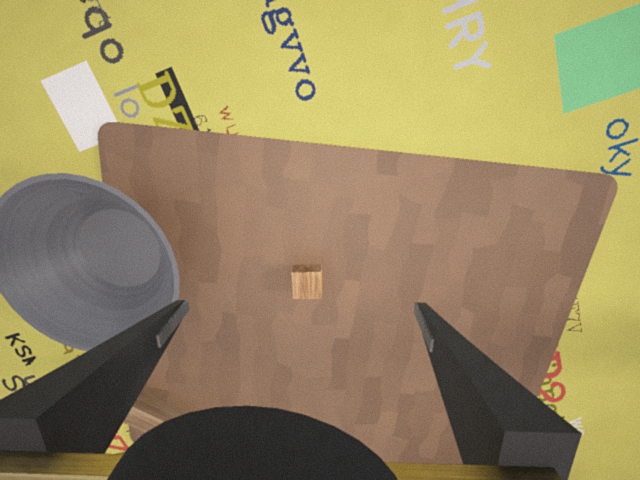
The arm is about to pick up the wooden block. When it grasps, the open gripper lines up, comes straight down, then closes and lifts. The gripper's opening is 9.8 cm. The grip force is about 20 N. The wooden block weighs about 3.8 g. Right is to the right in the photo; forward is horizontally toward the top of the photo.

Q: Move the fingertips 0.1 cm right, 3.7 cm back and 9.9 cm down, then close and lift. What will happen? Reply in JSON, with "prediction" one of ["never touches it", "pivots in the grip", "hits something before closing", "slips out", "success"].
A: {"prediction": "success"}

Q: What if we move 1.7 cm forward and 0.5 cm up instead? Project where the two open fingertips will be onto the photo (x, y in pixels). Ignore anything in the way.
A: (178, 273) and (420, 275)

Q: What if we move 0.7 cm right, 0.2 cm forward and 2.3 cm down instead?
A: (220, 278) and (418, 280)
